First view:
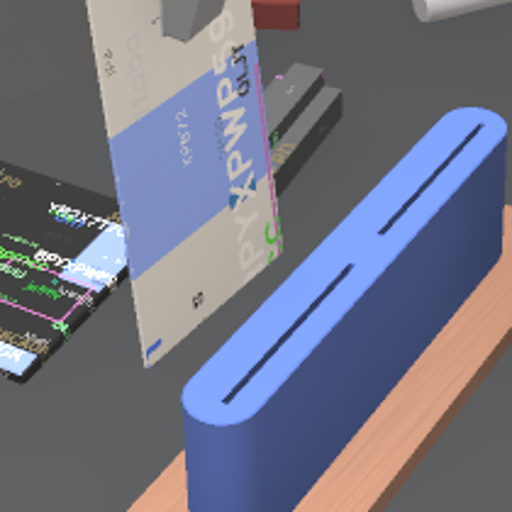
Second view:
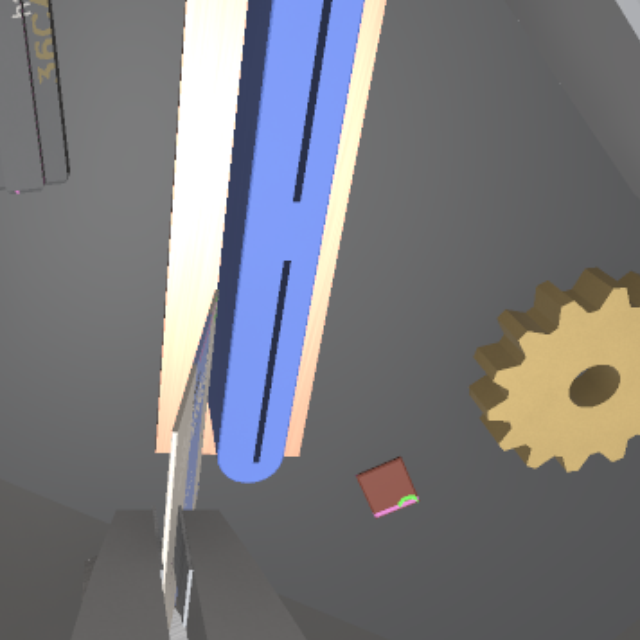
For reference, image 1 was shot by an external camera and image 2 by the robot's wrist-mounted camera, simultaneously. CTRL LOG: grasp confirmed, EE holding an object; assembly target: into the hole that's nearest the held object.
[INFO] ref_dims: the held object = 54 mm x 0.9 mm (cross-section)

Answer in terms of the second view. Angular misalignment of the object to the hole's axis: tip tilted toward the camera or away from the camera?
Away

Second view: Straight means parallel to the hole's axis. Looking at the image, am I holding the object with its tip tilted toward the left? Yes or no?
No

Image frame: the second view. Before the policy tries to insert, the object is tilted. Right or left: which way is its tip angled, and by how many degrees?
Right, 7 degrees

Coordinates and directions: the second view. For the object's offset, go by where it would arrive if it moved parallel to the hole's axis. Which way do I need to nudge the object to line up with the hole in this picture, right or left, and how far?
Right, 17.0 mm

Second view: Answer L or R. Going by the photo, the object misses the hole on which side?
L

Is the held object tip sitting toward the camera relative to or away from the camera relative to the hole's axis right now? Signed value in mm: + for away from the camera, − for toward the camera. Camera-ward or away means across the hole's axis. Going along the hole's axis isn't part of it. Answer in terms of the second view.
0.5

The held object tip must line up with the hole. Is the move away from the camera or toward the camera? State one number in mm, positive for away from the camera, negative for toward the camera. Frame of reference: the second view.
-0.5
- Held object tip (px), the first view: (217, 307)
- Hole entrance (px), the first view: (291, 330)
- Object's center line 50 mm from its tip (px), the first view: (188, 106)
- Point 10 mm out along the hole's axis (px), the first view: (290, 295)
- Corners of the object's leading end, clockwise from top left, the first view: (148, 365), (276, 254), (279, 255), (152, 366)
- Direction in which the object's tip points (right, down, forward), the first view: [0.12, 0.94, 0.32]
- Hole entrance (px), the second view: (270, 370)
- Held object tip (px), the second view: (206, 396)
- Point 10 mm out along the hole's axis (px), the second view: (276, 387)
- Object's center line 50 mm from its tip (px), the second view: (185, 485)
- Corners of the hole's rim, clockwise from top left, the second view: (283, 263), (290, 263), (259, 461), (253, 461)
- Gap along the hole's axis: 3.9 mm
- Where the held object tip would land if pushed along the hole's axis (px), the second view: (205, 390)
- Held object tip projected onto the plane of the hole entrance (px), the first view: (218, 321)

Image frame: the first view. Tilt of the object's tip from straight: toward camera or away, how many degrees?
Toward, 9°

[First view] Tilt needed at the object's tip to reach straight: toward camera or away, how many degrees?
Away, 9°
